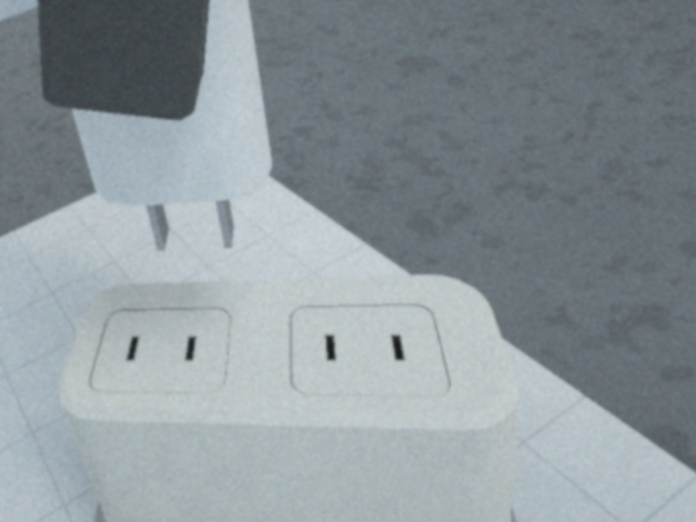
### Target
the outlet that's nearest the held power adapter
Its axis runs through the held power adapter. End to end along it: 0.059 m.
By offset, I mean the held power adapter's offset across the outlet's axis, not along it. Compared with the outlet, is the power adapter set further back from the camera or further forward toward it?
Further forward

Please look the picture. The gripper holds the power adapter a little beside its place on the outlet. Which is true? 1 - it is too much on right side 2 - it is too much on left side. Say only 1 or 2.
1

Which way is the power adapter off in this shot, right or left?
It's off to the right.

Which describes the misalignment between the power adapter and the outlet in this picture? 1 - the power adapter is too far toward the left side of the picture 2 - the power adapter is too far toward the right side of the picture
2
